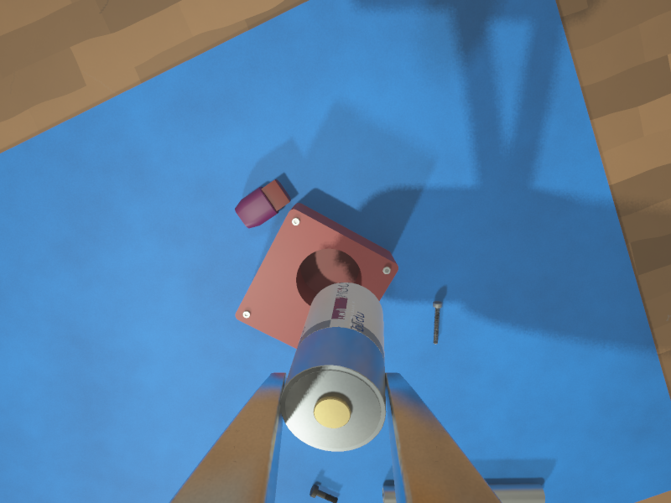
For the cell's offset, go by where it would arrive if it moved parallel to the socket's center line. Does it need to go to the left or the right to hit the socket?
left

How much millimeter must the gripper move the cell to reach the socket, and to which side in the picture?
8.2 mm to the left

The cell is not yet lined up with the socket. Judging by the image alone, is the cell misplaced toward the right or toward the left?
Toward the right

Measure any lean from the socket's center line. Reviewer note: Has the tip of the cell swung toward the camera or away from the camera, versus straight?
The tip has swung 6.5° toward the camera.

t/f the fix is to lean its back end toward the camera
true

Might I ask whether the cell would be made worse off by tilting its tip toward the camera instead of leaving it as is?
Yes

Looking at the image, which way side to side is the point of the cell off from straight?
Right

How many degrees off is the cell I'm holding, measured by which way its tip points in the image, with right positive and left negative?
5.5°

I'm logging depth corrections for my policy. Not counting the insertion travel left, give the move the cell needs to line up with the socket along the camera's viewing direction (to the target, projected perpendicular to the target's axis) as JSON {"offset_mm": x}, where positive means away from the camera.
{"offset_mm": -4.5}

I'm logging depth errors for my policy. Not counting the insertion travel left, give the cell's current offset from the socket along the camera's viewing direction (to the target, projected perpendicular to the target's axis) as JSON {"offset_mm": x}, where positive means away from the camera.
{"offset_mm": 4.5}

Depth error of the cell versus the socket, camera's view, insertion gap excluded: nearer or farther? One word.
farther
